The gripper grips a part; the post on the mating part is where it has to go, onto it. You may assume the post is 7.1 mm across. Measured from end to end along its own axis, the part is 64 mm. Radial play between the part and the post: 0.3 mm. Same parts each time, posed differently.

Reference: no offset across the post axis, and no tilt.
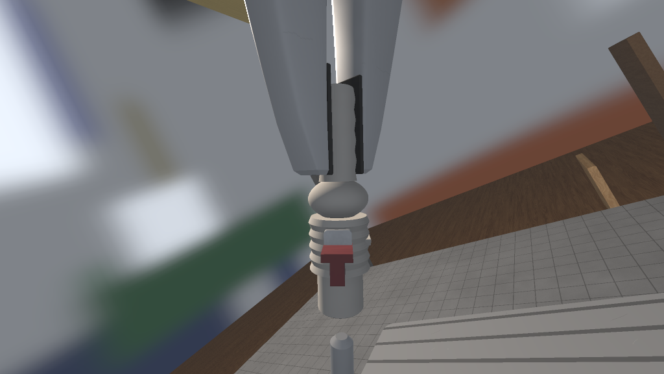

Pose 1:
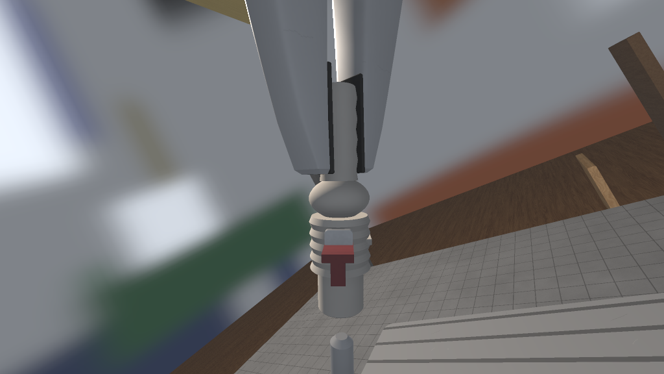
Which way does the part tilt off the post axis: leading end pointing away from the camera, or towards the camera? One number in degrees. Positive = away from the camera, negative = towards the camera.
+1
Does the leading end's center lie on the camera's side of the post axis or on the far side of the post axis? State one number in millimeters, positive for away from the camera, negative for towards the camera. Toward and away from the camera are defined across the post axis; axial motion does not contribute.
0
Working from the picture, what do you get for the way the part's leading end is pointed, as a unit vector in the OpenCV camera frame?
[0.02, 1.00, 0.07]

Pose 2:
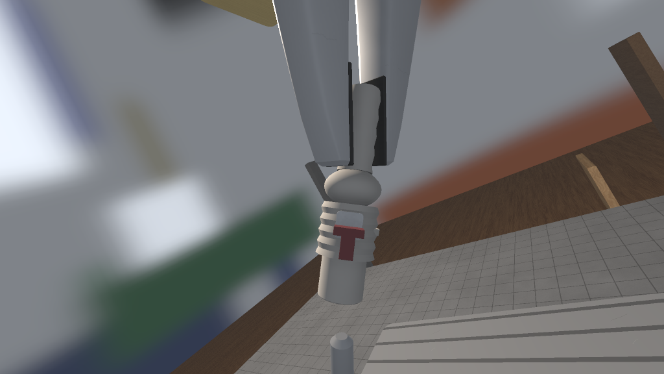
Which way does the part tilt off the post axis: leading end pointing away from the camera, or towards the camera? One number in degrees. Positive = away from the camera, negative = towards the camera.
-8
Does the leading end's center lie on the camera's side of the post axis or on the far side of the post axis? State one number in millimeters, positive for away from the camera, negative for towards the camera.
0
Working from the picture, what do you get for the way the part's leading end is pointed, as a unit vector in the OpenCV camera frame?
[-0.12, 0.99, -0.08]
